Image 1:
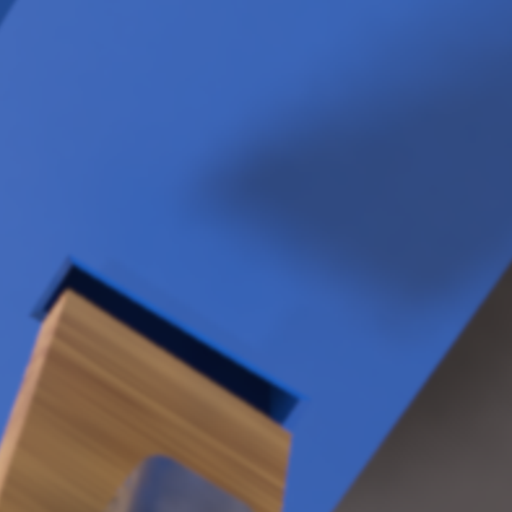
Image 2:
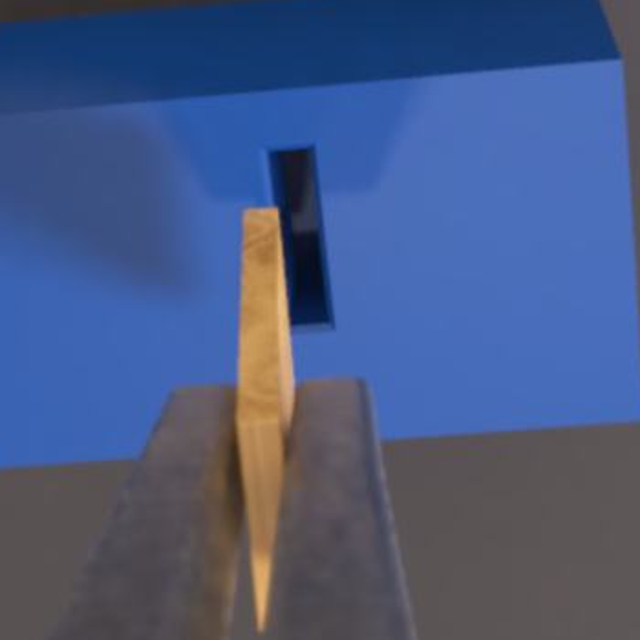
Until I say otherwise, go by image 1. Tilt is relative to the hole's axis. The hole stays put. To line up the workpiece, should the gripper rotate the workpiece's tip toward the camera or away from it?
Rotate the tip 2° away from the camera.
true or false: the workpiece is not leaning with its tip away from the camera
true
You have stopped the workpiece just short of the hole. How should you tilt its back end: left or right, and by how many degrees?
Right, 3°
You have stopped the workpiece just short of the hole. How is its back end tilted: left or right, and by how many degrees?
Left, 3°
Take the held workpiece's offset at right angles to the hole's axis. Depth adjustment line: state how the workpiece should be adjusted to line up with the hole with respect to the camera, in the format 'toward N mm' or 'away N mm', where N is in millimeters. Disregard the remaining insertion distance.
away 2.8 mm
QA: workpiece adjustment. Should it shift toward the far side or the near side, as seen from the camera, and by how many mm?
Far side, 2.8 mm
